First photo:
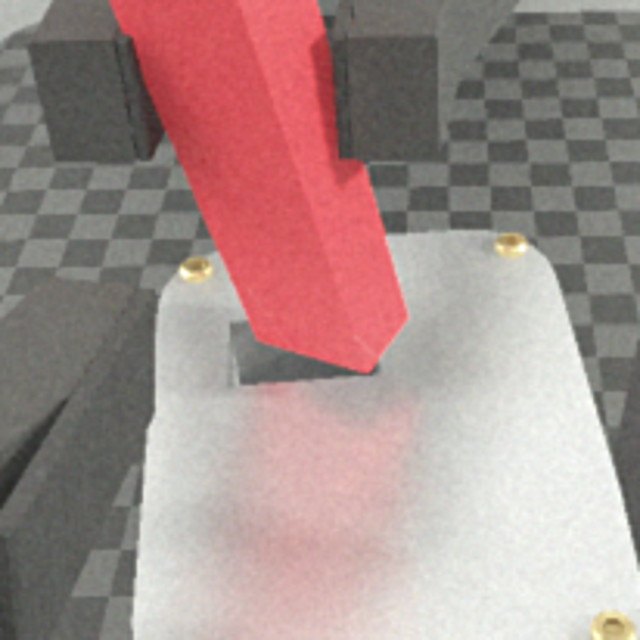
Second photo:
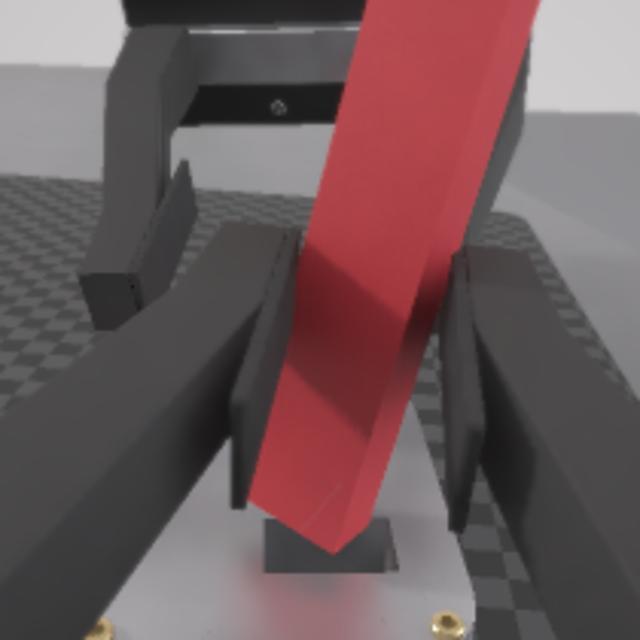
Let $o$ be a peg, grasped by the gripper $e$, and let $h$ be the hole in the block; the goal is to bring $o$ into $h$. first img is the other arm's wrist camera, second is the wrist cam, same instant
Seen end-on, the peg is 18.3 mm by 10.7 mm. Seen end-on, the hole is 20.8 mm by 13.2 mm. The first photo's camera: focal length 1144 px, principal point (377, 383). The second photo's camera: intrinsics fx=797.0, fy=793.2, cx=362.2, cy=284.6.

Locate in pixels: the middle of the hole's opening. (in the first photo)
(303, 347)

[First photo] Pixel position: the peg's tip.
(332, 329)

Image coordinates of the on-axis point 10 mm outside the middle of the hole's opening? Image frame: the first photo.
(297, 292)

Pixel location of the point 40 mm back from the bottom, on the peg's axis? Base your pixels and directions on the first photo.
(239, 75)

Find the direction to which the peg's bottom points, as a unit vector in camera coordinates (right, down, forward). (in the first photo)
[0.23, 0.67, 0.71]

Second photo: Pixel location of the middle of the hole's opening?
(329, 544)

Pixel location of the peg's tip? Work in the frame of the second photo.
(303, 509)

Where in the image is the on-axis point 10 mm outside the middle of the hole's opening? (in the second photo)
(333, 491)

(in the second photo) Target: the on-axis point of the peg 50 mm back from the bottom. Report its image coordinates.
(391, 214)

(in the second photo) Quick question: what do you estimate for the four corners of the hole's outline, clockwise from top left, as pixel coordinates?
(264, 517), (388, 517), (400, 572), (263, 574)

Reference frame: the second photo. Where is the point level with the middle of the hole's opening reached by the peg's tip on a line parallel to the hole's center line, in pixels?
(302, 535)

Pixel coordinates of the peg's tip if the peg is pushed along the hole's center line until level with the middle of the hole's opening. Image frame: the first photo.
(334, 355)

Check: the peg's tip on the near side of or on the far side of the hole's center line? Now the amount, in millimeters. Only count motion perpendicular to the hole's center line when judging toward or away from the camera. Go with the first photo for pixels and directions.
near side, 2 mm

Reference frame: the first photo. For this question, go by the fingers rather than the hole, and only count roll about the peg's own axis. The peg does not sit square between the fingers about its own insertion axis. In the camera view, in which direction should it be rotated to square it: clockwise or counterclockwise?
Counterclockwise

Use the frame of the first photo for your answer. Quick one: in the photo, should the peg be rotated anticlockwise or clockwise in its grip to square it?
It should be rotated anticlockwise in its grip.

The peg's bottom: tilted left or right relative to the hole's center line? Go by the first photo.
right

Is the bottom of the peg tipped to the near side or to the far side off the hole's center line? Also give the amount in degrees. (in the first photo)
far side, 1°

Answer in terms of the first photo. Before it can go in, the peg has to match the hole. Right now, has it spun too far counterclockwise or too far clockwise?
clockwise

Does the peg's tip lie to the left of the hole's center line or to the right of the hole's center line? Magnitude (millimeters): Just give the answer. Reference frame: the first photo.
right, 4 mm

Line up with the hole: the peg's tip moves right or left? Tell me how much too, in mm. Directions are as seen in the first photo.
left, 4 mm
